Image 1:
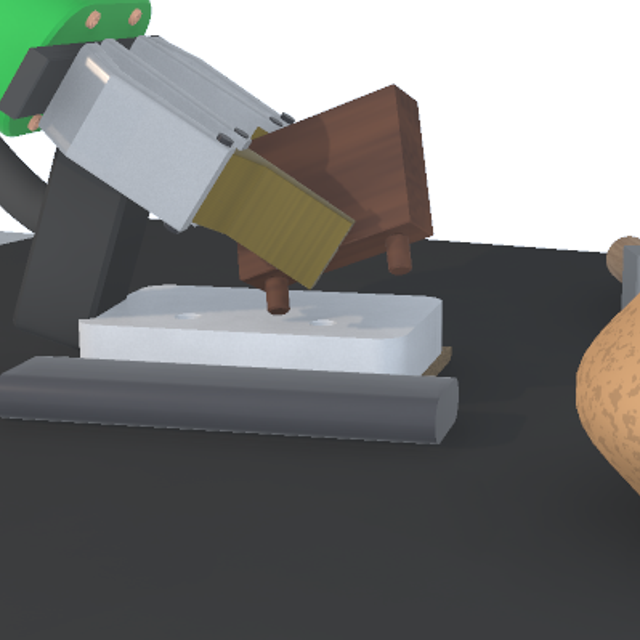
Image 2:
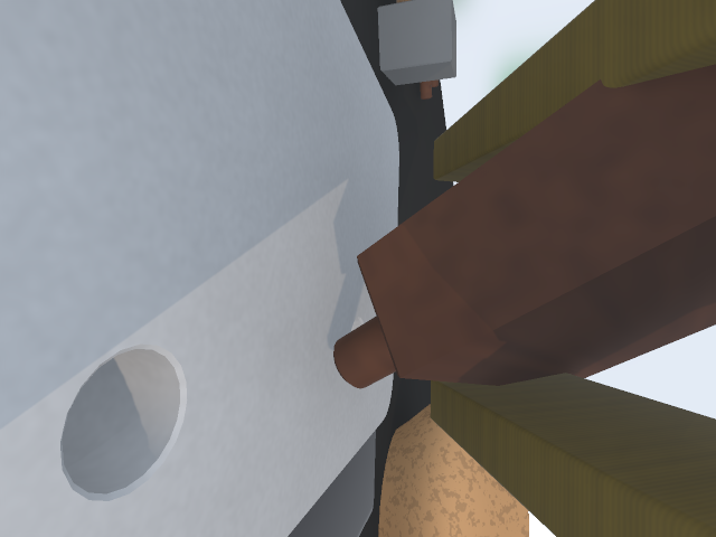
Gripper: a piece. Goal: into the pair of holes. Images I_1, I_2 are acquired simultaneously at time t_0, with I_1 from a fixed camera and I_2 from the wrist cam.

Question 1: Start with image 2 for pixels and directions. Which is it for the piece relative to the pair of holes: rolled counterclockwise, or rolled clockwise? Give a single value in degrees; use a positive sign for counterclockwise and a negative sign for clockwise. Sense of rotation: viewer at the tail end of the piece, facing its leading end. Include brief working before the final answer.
Across its leading end, its midline runs from (421, 355) to (436, 392)
Matched to the pair of holes, that would run from (419, 355) to (438, 391)
So it's rolled about 16° clockwise
So: -16
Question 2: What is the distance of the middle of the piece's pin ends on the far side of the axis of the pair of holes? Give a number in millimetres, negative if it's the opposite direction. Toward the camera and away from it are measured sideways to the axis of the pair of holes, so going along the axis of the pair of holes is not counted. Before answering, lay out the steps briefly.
Image 2: leading end at (428, 373), pair of holes at (299, 362)
Image 1: leading end at (338, 291), pair of holes at (254, 319)
Let g be the gap along the axis, d the offset away from image 2's camera, and s the offset downward in image 2
s ≈ -0.1 mm
In image 2 it looks 20.2 mm out along the axis: 0.91 g + 0.43 d = 20.2
In image 1 it looks 23.2 mm across the axis (right is positive): 0.88 d - 0.48 s = 23.2
Solving: g = 9.8 mm, d = 26.3 mm
So: 26.3
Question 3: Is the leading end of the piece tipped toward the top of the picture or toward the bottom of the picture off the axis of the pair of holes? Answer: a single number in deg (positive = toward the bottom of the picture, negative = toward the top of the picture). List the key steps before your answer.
Leading end at (428, 373)
30 mm back along its center line: (625, 274)
If it were straight, that would be at (655, 393)
The difference has a component of 109.8 px toward the top of the picture
At about 7.85 px/mm, that's 109.8 / 7.85 = 14.0 mm
Its tail end leans asin(14.0 / 30) = 28° that way, so its leading end points toward the bottom of the picture
So: 28
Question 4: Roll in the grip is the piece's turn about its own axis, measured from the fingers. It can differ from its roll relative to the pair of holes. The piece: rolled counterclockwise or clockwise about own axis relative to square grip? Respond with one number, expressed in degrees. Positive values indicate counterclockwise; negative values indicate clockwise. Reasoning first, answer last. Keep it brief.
Across its leading end, its midline runs from (421, 355) to (436, 392)
Square in the fingers, that would run from (419, 355) to (438, 391)
So it's rolled about 15° clockwise
So: -15
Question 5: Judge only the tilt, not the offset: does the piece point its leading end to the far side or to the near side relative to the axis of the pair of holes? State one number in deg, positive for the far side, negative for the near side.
21
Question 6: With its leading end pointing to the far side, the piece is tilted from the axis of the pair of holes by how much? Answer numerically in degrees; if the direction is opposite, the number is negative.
21
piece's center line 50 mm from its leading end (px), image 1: (322, 130)
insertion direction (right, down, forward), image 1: [0.00, 0.97, 0.24]
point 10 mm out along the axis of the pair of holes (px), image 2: (395, 371)
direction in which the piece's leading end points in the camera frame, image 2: [-0.74, 0.52, 0.42]
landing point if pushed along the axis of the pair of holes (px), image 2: (367, 367)
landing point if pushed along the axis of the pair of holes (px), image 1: (338, 327)
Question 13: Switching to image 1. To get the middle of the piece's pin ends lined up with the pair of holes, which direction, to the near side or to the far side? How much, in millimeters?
far side, 11.9 mm
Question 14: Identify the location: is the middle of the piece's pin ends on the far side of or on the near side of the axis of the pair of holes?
near side
